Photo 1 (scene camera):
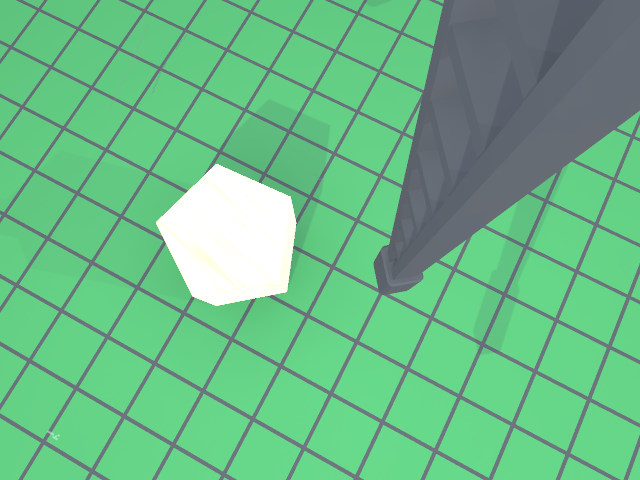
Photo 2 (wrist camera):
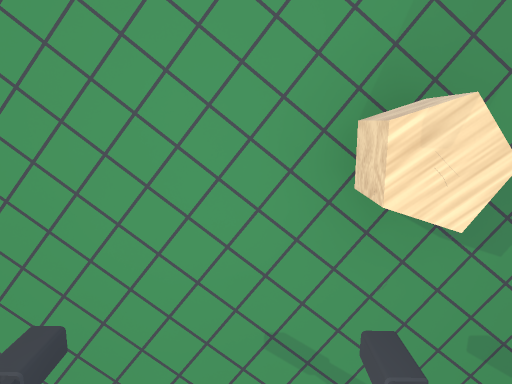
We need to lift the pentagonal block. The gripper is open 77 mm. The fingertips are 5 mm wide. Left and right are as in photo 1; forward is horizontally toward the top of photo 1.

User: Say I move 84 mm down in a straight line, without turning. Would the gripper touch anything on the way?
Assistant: Yes.
